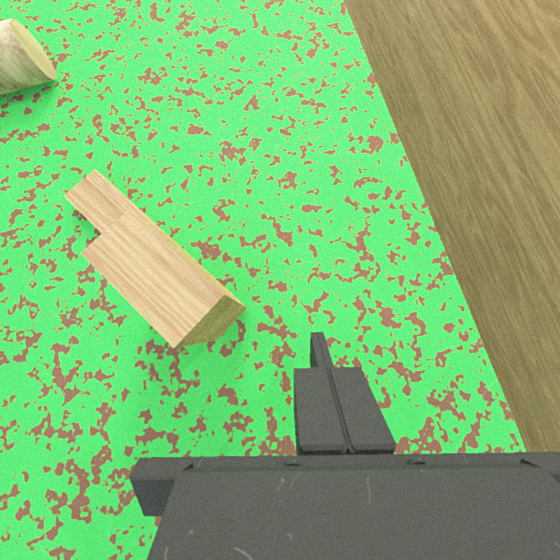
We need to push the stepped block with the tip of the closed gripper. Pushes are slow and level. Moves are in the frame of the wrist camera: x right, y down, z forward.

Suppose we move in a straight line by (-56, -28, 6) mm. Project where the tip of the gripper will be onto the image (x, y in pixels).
(221, 297)

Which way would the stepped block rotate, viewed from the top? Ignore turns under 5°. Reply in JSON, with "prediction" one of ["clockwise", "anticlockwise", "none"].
{"prediction": "none"}

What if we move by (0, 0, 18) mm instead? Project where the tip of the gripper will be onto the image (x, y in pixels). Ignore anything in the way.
(311, 338)

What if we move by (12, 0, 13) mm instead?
(332, 340)

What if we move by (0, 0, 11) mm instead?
(313, 341)

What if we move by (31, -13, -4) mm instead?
(373, 325)
